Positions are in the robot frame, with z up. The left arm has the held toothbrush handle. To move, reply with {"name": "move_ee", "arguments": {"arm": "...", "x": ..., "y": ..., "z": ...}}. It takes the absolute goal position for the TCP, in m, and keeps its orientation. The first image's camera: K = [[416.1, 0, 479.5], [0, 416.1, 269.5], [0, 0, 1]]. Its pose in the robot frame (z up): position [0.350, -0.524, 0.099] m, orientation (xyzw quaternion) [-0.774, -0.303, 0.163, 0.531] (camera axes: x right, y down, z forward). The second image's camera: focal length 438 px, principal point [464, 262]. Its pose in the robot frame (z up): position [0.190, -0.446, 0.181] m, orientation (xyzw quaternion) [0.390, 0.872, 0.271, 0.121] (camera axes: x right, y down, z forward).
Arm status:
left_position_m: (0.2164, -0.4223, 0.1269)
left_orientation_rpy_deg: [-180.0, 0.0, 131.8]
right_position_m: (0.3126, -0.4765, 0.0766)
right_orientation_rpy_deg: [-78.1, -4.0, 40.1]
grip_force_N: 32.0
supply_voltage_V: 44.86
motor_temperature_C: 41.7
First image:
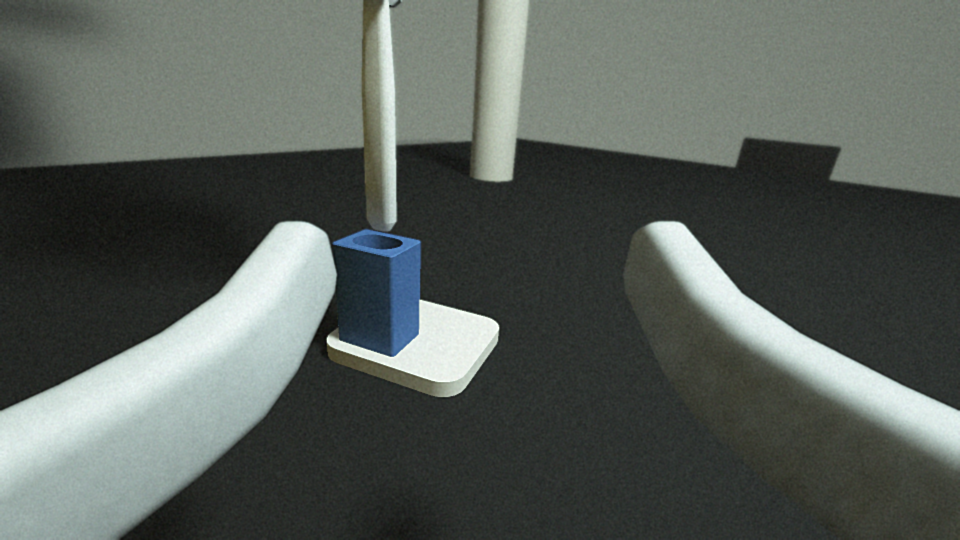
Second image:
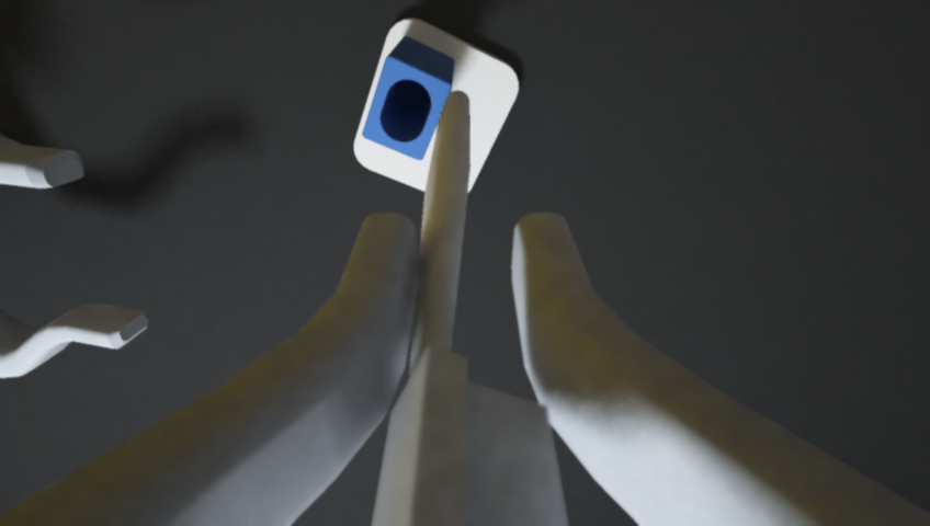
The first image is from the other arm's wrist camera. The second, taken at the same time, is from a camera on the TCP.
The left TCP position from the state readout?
(0.2164, -0.4223, 0.1269)
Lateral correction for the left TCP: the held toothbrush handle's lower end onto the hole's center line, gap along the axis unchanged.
{"name": "move_ee", "arguments": {"arm": "left", "x": 0.2272, "y": -0.4324, "z": 0.1269}}
